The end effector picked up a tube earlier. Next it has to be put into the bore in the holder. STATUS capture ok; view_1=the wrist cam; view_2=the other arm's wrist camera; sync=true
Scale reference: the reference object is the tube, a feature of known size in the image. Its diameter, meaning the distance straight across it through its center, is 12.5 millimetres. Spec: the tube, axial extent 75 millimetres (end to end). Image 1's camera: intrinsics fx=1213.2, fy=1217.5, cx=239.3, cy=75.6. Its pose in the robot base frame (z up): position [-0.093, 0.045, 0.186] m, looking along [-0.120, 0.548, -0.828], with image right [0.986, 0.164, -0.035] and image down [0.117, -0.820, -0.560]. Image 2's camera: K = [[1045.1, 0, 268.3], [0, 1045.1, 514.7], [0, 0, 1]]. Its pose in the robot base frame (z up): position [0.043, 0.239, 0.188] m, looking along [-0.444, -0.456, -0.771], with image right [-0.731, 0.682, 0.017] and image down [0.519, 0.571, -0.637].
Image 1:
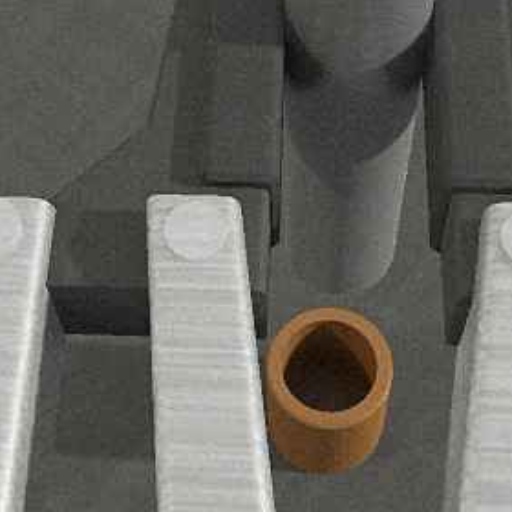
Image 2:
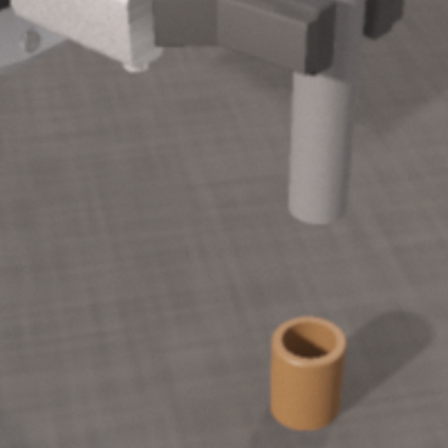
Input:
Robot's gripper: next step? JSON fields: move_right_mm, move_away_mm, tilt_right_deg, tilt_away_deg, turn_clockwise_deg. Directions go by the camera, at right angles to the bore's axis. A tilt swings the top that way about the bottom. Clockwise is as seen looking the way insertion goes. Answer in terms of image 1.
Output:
{"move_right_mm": -0.2, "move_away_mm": -0.4, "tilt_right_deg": 0, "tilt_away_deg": 0, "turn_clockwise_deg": 0}
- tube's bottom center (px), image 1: [339, 244]
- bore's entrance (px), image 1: [329, 365]
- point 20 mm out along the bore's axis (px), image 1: [333, 307]
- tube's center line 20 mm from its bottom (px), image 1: [346, 155]
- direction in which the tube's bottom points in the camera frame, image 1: [0.03, 0.56, 0.83]
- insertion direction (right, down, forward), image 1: [0.03, 0.56, 0.83]
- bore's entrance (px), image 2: [309, 340]
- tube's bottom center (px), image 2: [318, 206]
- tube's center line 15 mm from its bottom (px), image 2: [322, 142]
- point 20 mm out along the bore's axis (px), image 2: [313, 271]
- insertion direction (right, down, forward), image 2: [-0.02, 0.64, 0.77]
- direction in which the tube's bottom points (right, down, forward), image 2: [-0.02, 0.64, 0.77]
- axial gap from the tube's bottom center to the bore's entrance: 37 mm
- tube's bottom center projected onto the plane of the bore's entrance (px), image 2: [309, 341]
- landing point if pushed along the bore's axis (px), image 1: [330, 362]
